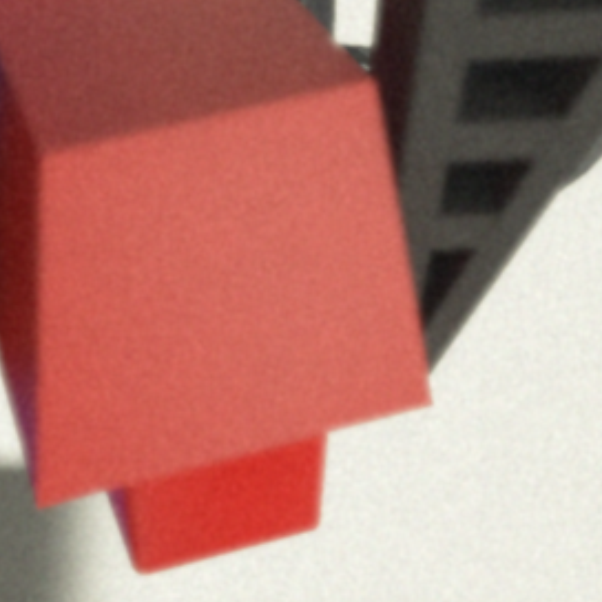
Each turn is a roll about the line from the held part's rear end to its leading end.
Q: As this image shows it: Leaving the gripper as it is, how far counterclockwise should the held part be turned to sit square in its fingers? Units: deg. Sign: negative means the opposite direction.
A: -16.6
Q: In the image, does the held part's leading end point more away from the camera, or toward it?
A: Away
